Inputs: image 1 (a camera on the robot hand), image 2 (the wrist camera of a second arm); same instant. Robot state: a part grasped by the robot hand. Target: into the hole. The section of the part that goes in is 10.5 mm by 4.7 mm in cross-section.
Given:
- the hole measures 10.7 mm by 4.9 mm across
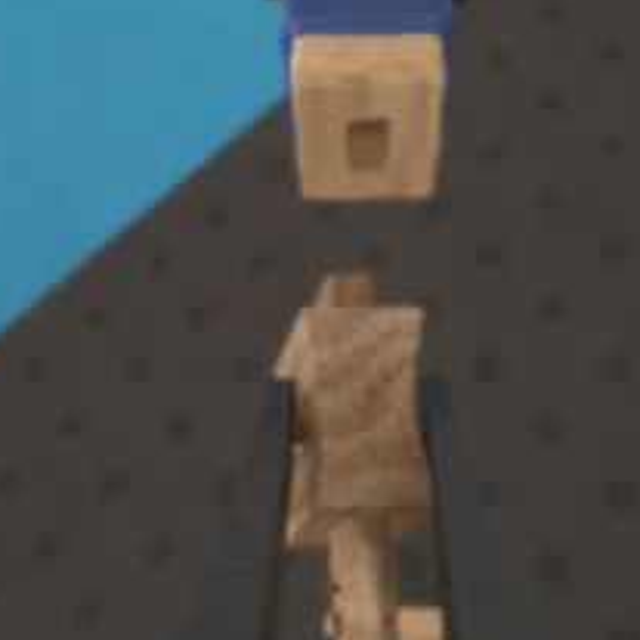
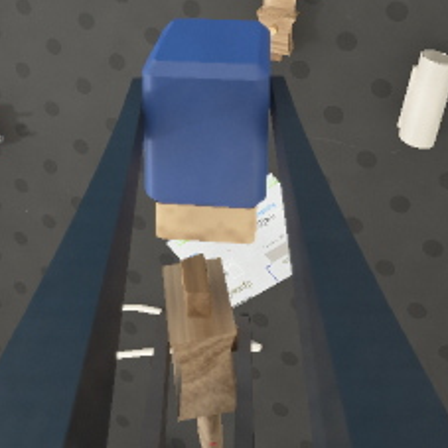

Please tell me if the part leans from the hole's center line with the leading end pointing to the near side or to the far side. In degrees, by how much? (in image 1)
5° to the near side
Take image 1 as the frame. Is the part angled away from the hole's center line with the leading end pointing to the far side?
no
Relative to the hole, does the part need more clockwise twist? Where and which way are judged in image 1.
No.
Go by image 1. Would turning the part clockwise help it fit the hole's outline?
No.
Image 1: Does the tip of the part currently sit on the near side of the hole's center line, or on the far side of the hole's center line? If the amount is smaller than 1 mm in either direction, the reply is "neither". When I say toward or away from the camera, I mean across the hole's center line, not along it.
far side
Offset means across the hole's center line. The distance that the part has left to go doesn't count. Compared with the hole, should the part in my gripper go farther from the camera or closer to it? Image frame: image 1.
It should go closer to the camera.
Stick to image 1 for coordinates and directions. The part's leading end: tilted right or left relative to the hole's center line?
left
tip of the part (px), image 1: (340,292)
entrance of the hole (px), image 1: (368,146)
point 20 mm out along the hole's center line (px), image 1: (372,304)
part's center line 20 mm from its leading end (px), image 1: (354,478)
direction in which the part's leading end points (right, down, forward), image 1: [-0.08, -0.90, 0.42]
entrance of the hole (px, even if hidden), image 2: (211,203)
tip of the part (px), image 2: (194,273)
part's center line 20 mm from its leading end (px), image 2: (202,353)
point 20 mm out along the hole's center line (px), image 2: (210,299)
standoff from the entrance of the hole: 17.0 mm
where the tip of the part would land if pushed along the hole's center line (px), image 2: (194,193)
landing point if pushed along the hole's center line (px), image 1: (340,162)
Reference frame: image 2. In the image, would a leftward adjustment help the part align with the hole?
No
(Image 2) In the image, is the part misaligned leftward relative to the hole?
Yes
